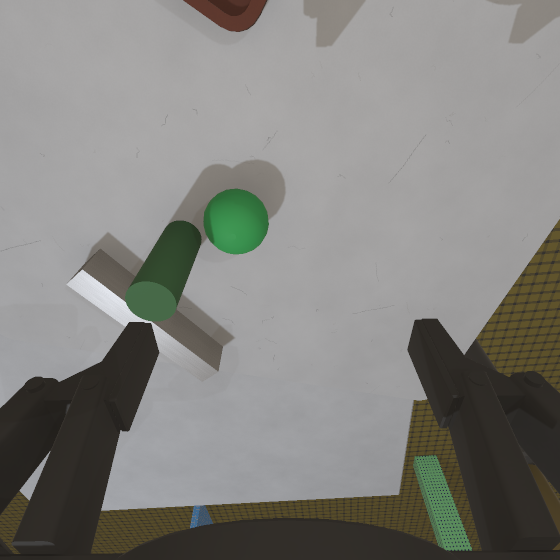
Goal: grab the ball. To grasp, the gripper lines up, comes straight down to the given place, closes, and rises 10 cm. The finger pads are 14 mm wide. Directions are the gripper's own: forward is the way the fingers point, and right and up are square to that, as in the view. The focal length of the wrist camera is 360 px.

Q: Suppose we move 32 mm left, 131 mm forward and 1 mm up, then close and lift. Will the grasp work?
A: No.

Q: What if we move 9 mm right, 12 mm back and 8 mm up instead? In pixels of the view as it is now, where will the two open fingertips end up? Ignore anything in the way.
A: (168, 346) and (455, 342)

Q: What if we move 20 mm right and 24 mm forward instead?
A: (222, 296) and (442, 293)
